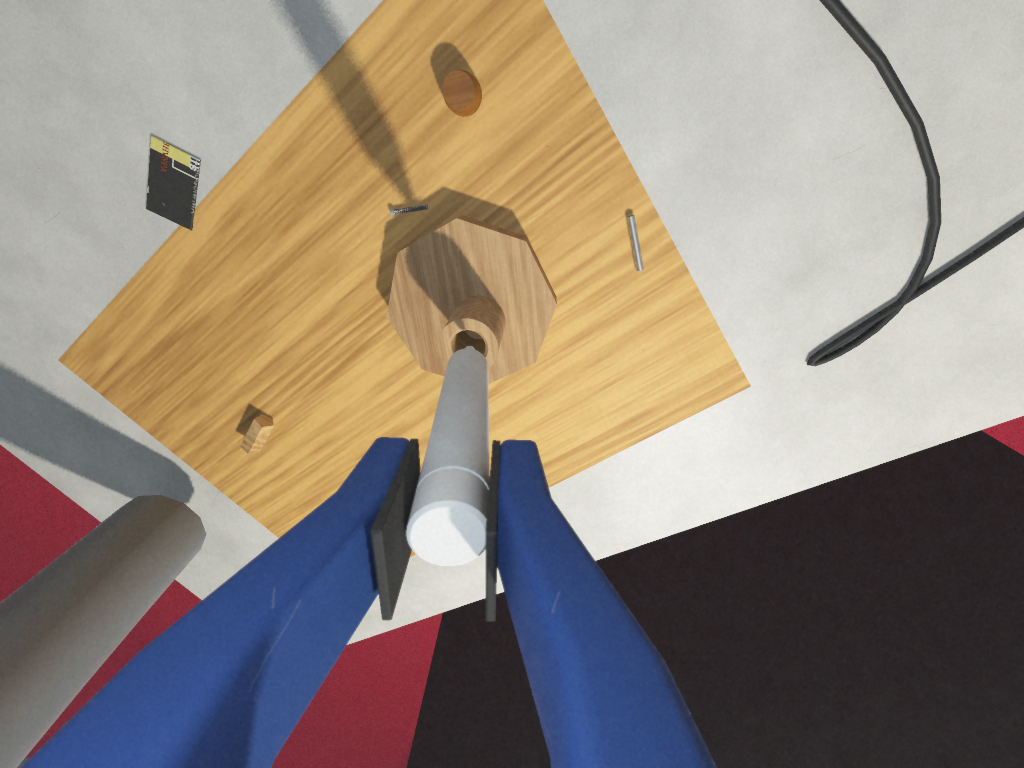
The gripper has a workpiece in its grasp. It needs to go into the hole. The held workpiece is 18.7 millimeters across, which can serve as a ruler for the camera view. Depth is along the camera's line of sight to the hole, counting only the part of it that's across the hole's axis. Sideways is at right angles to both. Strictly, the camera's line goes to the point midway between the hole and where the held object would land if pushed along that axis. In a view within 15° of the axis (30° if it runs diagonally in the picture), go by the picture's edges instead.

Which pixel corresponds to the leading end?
(470, 346)
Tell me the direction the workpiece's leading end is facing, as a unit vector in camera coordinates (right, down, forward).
[-0.06, -0.38, 0.92]
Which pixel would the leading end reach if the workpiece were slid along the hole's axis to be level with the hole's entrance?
(472, 341)
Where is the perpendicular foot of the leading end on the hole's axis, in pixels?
(465, 352)
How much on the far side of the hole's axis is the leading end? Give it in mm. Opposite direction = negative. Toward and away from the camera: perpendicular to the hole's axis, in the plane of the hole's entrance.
-4.5
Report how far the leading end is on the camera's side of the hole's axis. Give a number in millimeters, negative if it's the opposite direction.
4.5
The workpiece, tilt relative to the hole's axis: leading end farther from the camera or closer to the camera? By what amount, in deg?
farther, 7°
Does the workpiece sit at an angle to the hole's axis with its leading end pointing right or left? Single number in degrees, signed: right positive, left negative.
-5
